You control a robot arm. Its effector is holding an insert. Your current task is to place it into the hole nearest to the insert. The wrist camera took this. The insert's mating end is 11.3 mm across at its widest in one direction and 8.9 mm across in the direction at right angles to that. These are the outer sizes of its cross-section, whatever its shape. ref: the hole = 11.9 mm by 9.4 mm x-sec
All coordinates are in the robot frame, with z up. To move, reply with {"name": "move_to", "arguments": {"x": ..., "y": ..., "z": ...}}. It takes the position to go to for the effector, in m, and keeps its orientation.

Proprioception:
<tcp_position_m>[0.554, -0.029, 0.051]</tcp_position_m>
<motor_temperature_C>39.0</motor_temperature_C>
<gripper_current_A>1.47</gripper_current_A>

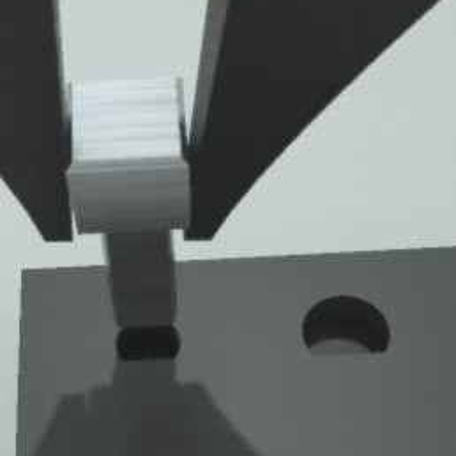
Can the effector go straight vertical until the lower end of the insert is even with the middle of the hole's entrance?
{"name": "move_to", "arguments": {"x": 0.554, "y": -0.029, "z": 0.040}}
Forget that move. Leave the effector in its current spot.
{"name": "move_to", "arguments": {"x": 0.554, "y": -0.029, "z": 0.051}}
